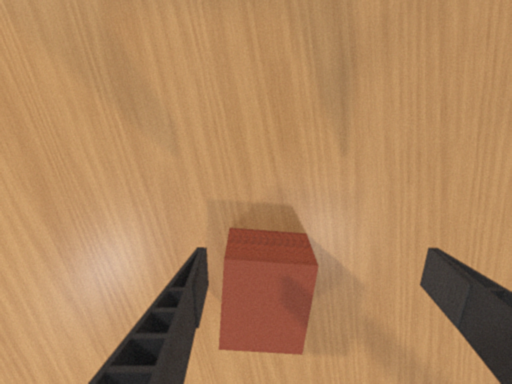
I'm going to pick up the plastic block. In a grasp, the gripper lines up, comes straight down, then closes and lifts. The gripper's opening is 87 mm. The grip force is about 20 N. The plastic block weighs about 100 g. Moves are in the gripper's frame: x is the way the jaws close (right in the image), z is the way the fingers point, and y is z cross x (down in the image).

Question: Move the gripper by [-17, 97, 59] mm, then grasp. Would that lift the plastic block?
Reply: No

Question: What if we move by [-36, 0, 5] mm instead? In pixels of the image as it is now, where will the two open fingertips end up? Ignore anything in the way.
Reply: [122, 259] and [330, 259]

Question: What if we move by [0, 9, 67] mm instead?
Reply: [224, 218] and [362, 218]
